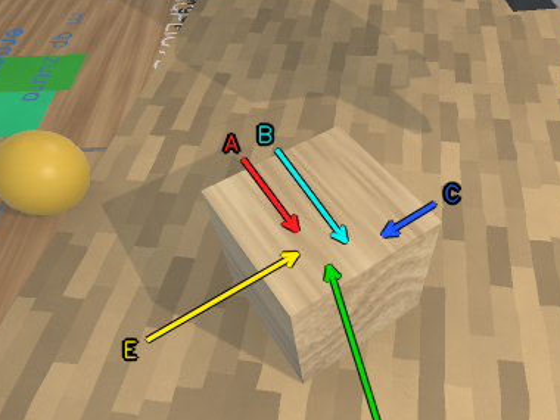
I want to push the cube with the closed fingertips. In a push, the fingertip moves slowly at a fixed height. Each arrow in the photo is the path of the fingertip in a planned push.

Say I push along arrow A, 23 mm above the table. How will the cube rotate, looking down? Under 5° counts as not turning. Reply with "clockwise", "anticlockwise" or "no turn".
no turn
